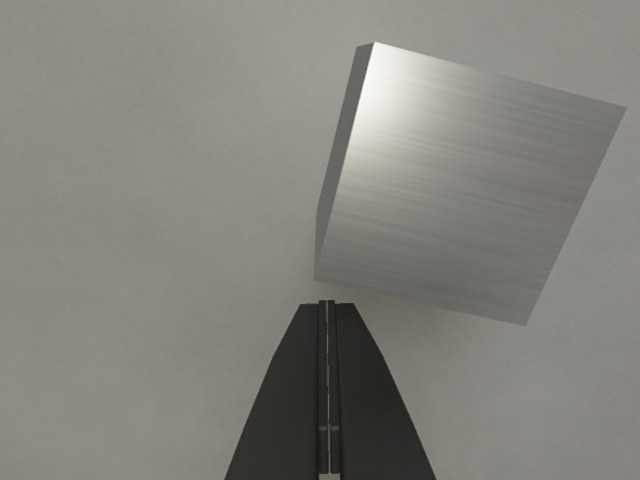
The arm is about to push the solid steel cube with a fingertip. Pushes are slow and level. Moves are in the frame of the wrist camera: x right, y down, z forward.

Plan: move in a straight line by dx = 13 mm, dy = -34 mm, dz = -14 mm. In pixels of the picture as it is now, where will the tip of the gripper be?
(387, 179)

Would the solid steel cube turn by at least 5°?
Yes

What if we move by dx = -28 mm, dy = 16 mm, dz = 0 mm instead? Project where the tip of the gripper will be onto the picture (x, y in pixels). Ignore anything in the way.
(217, 385)
